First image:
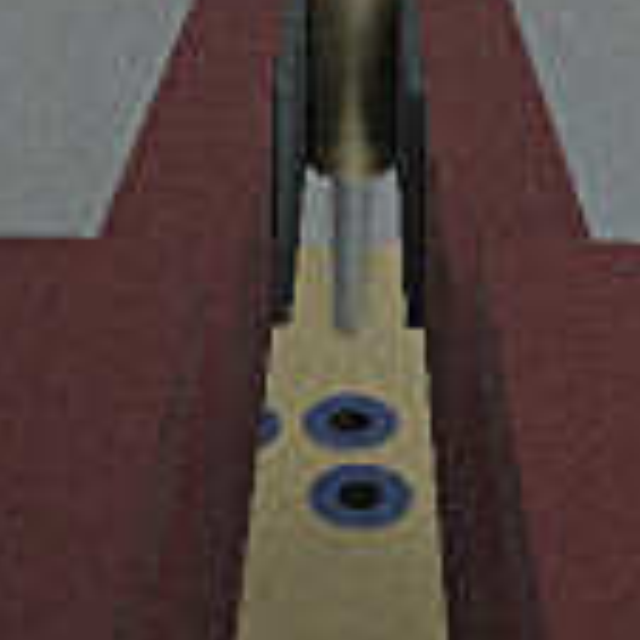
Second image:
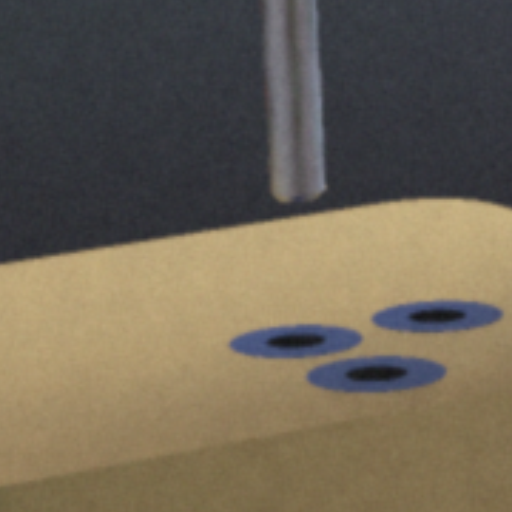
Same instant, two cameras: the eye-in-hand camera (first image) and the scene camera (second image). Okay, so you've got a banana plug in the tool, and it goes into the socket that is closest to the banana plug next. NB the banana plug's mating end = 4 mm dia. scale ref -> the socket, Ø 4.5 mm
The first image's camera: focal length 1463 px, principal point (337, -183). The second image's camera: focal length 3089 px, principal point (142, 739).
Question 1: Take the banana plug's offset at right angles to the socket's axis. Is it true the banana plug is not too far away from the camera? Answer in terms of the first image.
Yes
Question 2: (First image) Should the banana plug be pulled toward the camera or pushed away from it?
pushed
